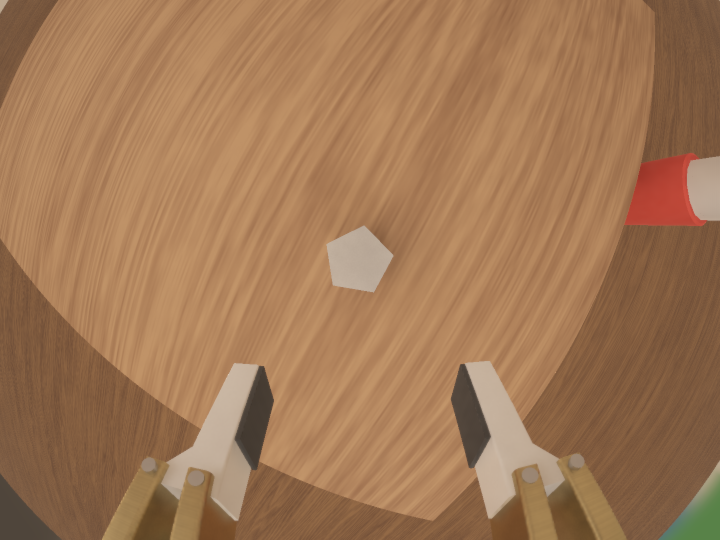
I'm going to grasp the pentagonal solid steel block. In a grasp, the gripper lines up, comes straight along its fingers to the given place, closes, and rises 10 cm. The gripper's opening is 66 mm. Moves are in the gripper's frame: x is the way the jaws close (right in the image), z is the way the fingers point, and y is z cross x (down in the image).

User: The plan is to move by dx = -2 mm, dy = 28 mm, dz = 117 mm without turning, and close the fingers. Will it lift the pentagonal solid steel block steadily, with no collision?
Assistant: Yes.

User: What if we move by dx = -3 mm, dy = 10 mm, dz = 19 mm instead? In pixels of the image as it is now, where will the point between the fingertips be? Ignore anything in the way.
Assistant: (355, 368)

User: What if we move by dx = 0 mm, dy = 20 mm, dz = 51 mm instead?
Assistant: (361, 339)

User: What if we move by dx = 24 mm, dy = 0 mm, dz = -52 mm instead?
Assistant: (462, 525)

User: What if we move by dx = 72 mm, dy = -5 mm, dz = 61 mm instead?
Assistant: (495, 285)

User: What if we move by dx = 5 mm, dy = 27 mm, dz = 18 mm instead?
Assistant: (374, 396)

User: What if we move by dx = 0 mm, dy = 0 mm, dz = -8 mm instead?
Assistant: (362, 404)

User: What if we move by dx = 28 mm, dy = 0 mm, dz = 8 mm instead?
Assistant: (436, 367)

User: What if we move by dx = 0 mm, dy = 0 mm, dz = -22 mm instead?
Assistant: (362, 438)
